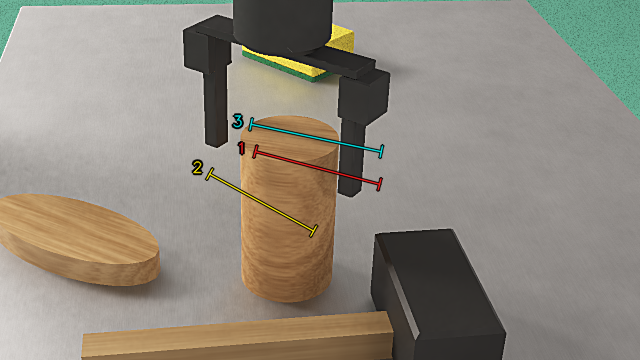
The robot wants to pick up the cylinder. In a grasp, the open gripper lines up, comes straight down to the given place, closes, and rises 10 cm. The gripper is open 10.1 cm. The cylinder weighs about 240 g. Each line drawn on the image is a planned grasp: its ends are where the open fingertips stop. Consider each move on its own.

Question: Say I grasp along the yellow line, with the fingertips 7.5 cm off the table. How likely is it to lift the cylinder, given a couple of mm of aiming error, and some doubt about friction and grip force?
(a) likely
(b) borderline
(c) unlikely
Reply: c

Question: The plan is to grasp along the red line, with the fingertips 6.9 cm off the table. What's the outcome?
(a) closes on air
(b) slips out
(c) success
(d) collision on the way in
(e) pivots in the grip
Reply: a

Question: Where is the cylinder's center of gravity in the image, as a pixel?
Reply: [288, 208]
